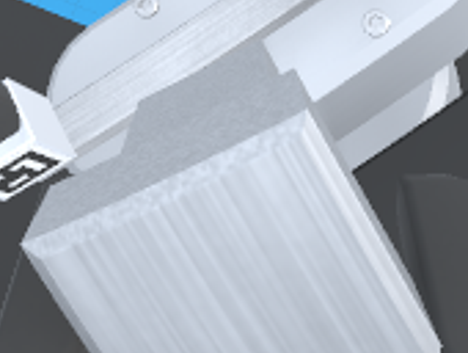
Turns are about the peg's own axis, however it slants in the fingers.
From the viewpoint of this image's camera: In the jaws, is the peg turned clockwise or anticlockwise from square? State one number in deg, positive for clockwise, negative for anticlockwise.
-28
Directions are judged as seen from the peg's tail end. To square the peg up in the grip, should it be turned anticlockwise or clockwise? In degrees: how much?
clockwise, 28 degrees
